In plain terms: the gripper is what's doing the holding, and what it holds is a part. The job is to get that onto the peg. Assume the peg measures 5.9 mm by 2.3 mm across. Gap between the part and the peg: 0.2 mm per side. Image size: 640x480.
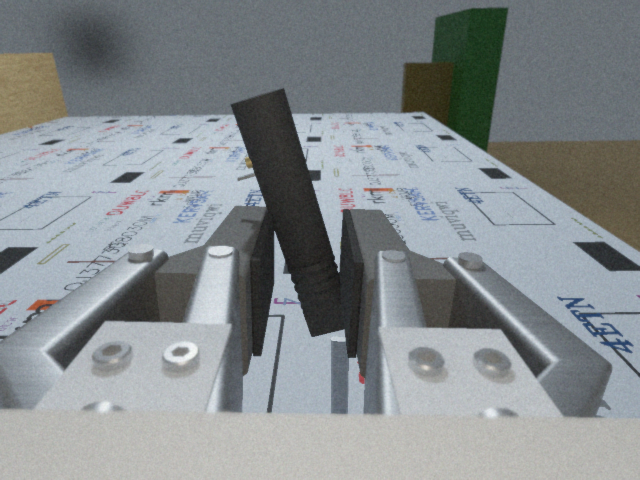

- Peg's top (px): (340, 339)
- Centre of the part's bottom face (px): (331, 324)
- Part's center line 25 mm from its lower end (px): (307, 252)
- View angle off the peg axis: 52°
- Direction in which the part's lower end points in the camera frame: [0.27, 0.88, 0.38]
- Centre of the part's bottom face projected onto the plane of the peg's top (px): (331, 343)

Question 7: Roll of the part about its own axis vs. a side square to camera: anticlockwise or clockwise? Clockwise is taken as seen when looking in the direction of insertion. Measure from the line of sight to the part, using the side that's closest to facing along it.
Clockwise

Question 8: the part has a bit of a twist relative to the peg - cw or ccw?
ccw

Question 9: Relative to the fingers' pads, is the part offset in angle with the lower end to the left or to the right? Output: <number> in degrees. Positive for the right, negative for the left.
18

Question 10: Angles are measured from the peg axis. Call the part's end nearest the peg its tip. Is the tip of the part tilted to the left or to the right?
The tip is tilted to the right.

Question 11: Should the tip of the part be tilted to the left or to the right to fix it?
The tip should be tilted to the left.

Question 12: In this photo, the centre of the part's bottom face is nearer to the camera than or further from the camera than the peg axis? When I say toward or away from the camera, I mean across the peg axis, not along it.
Nearer

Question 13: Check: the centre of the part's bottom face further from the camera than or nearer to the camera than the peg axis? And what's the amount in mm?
Nearer, 2.3 mm

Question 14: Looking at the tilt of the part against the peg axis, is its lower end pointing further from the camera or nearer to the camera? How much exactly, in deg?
Nearer, 1°
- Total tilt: 15°
